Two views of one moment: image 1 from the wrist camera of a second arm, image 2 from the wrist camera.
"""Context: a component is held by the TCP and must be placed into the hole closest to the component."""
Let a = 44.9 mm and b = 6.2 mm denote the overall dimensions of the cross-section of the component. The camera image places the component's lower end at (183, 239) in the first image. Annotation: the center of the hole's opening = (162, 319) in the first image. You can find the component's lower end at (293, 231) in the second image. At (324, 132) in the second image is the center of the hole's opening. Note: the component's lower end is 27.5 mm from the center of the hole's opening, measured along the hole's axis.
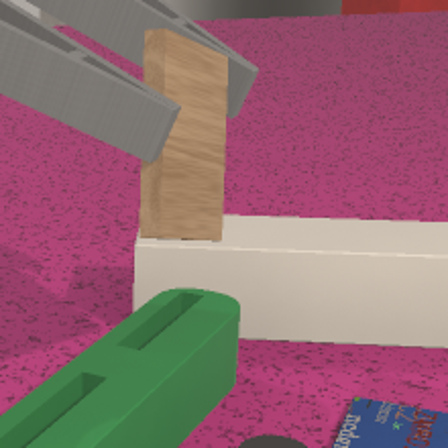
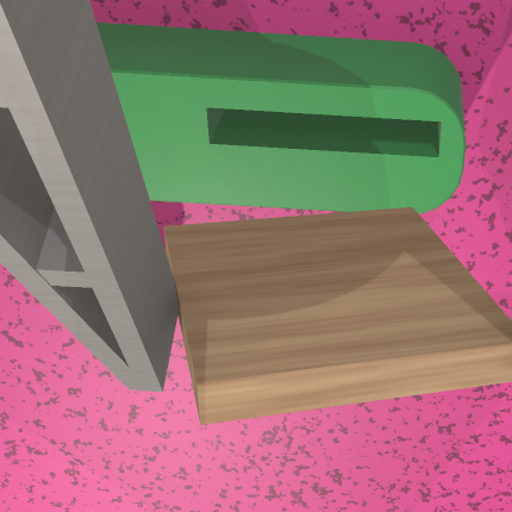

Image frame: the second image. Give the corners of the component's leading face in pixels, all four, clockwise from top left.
(163, 225), (412, 206), (411, 237), (166, 258)

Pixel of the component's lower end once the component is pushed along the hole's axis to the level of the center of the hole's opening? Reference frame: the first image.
(179, 327)

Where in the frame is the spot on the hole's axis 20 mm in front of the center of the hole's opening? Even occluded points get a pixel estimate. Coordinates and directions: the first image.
(164, 256)

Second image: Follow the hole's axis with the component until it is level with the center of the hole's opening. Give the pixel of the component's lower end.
(309, 164)

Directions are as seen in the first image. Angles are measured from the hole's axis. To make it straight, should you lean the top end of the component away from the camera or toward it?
toward

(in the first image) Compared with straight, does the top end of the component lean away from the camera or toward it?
away

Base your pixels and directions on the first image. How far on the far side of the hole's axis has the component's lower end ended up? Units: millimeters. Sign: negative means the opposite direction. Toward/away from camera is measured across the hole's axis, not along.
-6

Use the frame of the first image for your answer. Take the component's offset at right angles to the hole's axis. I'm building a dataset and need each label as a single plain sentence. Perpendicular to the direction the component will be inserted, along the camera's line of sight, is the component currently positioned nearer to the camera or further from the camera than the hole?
It is positioned nearer to the camera.

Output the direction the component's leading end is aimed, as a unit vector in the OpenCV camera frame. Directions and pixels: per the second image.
[-0.31, -0.45, 0.84]

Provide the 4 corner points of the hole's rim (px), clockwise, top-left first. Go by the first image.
(115, 344), (182, 291), (204, 295), (140, 350)

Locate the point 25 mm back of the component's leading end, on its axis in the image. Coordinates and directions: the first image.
(185, 150)
